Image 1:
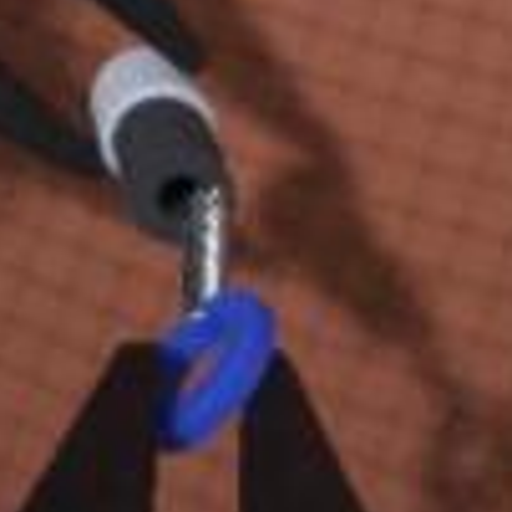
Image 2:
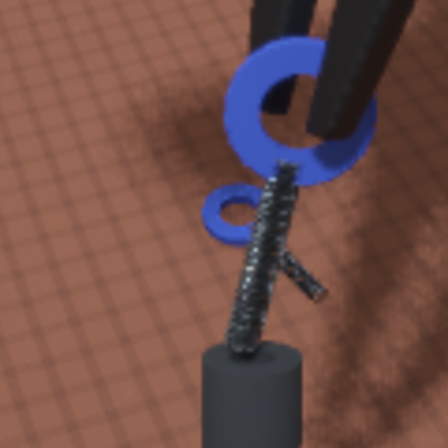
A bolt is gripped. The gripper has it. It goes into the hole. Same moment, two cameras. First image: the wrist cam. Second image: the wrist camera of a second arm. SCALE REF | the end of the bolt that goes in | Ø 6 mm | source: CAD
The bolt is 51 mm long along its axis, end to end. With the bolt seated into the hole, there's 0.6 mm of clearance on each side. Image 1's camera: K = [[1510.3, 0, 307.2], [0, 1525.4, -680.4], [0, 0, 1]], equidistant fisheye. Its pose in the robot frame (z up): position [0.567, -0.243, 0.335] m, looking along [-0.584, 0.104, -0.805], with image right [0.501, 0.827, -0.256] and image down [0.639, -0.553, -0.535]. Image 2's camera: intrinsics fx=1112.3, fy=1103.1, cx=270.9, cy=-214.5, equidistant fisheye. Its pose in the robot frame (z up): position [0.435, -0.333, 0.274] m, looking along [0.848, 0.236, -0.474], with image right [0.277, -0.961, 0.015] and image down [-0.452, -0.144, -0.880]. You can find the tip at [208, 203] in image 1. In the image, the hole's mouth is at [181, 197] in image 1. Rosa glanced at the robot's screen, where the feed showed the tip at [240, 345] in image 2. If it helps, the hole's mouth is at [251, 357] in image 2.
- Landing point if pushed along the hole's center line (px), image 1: [207, 201]

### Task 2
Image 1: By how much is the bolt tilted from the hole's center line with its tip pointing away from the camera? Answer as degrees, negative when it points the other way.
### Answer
-5

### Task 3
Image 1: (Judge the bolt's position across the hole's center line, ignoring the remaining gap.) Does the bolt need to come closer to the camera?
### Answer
Yes.

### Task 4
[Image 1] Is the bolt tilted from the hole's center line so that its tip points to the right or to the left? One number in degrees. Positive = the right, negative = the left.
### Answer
12

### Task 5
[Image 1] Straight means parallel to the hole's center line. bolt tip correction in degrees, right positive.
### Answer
-12
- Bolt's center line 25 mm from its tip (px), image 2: [277, 202]
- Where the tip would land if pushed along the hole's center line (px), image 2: [240, 349]
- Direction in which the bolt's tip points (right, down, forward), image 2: [-0.23, 0.97, -0.10]
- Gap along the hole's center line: 0.08 cm
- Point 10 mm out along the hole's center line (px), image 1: [191, 224]
